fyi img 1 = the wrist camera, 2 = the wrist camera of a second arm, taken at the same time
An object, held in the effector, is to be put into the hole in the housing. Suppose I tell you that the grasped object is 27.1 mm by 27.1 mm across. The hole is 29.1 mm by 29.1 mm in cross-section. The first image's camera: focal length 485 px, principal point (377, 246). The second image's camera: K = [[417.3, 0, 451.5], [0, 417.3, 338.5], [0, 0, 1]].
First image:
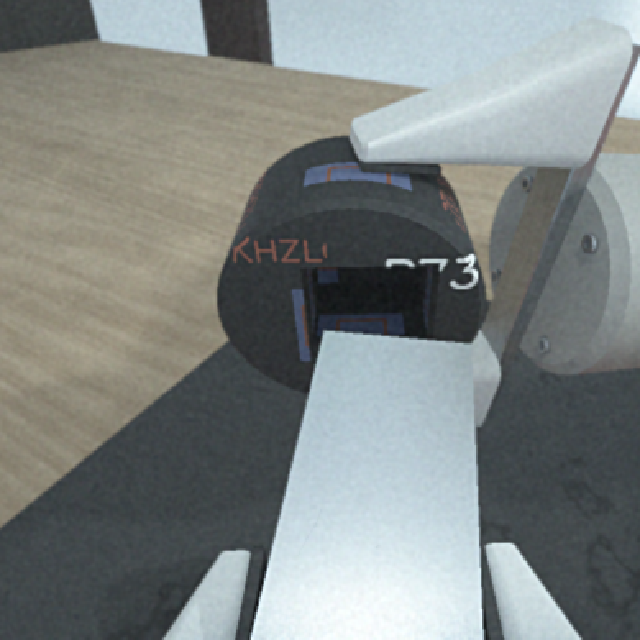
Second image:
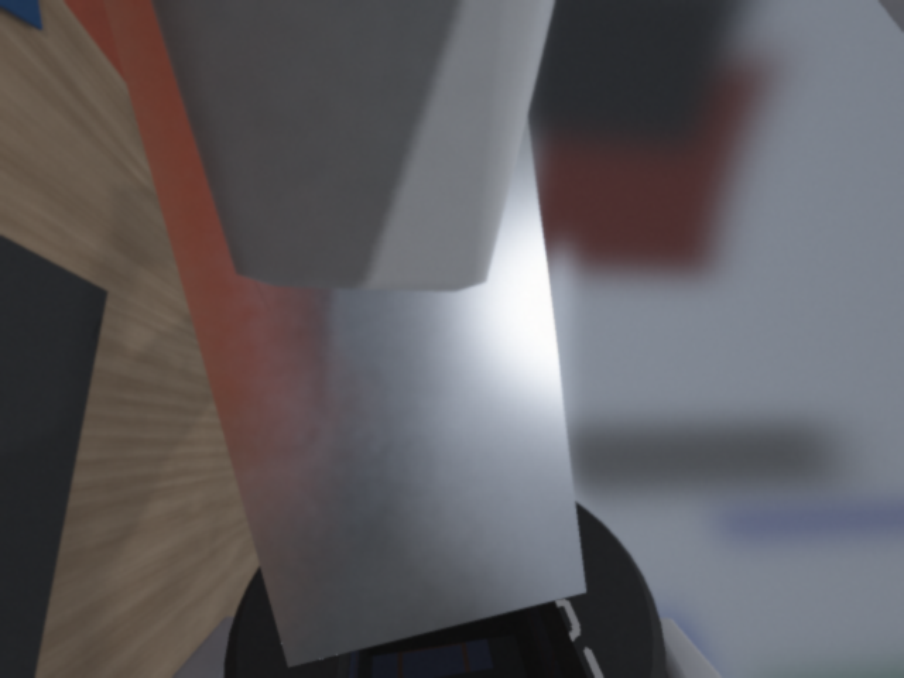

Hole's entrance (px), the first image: (370, 318)
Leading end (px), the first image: (395, 377)
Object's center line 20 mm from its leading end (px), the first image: (385, 478)
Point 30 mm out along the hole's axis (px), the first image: (373, 438)
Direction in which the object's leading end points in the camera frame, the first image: [0.11, -0.67, 0.74]
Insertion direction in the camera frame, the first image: [-0.03, -0.58, 0.82]
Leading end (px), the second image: (431, 536)
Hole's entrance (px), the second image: (449, 594)
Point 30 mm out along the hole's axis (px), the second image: (443, 403)
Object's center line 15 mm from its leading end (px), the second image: (409, 420)
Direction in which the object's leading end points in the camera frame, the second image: [0.16, 0.97, 0.17]
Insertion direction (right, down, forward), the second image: [0.02, 0.96, 0.29]
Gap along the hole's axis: 14.7 mm
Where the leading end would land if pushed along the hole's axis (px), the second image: (435, 627)
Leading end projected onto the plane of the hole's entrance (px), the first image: (391, 325)
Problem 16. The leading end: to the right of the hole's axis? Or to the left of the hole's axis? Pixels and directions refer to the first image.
Right
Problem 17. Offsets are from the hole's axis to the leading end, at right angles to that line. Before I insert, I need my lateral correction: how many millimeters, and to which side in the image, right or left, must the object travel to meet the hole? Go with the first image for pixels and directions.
4.6 mm, left
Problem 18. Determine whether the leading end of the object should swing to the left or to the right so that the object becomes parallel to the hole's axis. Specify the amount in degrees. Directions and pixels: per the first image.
8° left
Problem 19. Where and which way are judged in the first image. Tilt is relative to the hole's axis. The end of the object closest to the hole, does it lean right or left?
It leans right.
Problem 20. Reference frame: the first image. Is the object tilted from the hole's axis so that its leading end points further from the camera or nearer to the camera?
Nearer
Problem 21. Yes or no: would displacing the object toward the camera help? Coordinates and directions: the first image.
Yes
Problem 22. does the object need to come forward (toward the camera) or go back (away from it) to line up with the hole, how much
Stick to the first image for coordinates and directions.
forward, 2.6 mm
